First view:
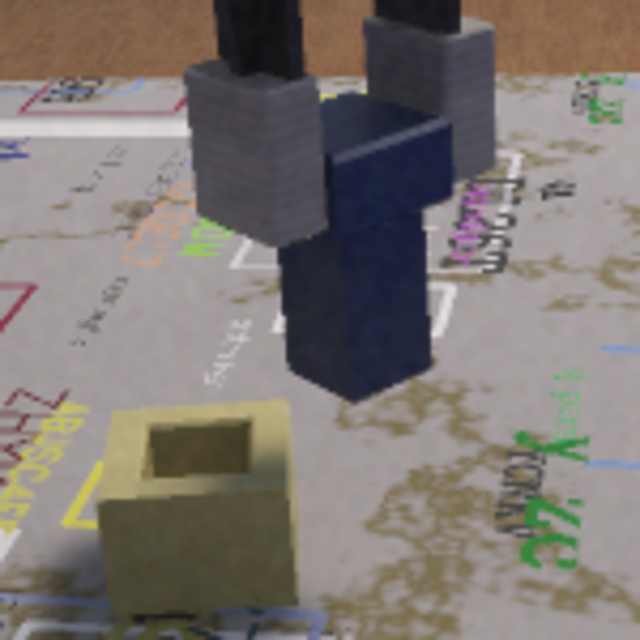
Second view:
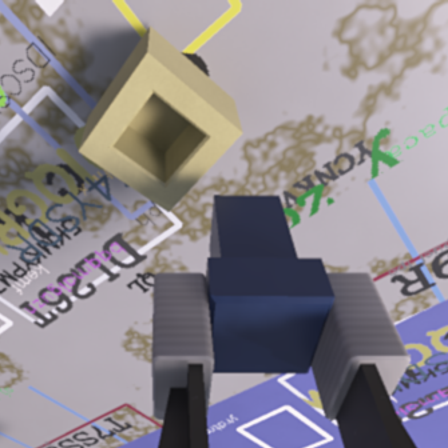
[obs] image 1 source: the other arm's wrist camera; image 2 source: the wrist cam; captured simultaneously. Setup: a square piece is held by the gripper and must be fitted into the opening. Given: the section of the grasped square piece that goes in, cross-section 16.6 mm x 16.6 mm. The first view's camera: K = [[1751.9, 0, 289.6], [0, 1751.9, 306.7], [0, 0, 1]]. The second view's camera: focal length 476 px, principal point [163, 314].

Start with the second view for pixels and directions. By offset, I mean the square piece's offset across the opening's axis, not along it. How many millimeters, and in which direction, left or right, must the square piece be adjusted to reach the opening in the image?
19.6 mm, left
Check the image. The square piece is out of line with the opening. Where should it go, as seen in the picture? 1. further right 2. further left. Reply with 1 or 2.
2
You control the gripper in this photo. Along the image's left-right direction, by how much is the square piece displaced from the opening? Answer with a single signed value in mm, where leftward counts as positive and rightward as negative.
-19.6 mm
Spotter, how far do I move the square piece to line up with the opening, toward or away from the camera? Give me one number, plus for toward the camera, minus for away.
+19.5 mm
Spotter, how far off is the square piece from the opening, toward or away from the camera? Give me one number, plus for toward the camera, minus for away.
-19.5 mm
